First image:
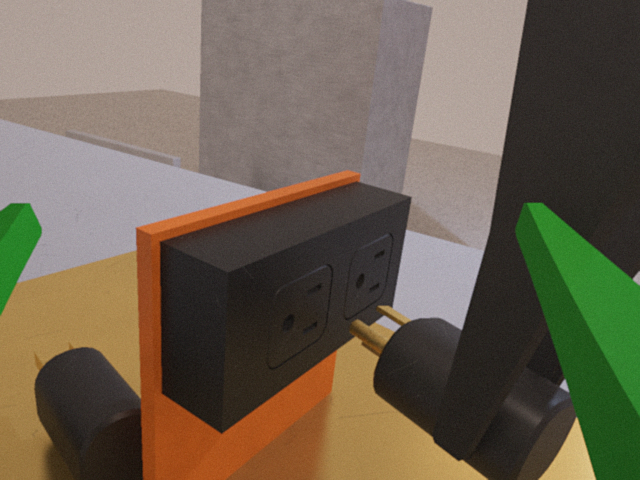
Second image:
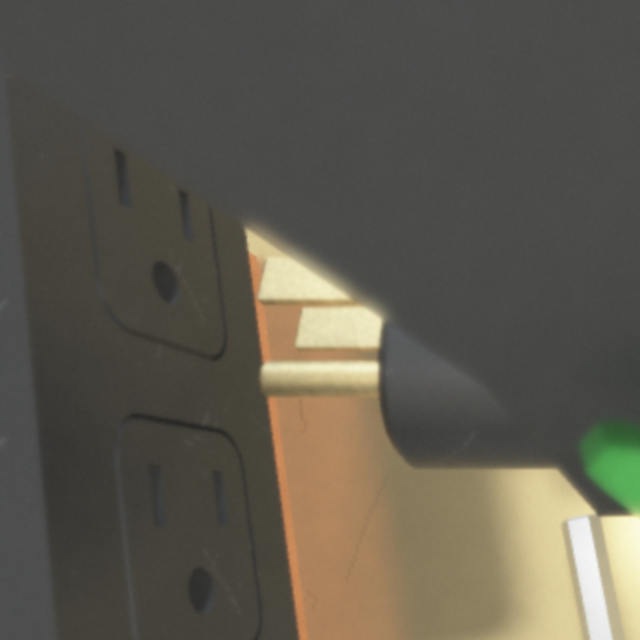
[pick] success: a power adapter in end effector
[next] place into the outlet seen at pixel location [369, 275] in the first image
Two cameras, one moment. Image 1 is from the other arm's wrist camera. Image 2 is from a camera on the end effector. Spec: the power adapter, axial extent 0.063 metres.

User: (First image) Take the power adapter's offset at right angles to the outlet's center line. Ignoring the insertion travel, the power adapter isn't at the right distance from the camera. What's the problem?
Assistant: It's too close to the camera.

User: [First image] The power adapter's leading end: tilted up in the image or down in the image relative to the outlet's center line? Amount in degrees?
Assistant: Up, 8°

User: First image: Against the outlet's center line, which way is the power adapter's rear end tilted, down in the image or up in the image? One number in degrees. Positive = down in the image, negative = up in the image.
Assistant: +8

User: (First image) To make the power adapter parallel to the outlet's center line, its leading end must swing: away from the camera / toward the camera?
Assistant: Toward

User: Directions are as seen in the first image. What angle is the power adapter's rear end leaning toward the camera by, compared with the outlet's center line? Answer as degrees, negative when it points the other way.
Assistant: +8

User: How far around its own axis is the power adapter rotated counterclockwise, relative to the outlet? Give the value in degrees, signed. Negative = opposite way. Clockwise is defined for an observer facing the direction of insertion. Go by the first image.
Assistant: -17

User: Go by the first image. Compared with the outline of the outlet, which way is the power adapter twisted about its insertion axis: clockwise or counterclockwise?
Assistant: It's twisted clockwise.

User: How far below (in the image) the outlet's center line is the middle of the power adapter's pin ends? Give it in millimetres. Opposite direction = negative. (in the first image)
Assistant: +15.5
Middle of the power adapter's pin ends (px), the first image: (364, 325)
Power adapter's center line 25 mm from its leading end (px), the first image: (427, 366)
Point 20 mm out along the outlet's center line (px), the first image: (422, 296)
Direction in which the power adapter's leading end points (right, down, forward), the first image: [-0.67, -0.39, 0.63]
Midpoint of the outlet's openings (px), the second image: (160, 237)
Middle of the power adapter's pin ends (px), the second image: (274, 339)
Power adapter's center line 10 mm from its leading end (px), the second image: (349, 339)
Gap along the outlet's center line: 7.4 mm
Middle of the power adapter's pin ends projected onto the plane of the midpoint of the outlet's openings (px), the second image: (220, 350)
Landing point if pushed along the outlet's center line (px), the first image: (345, 316)
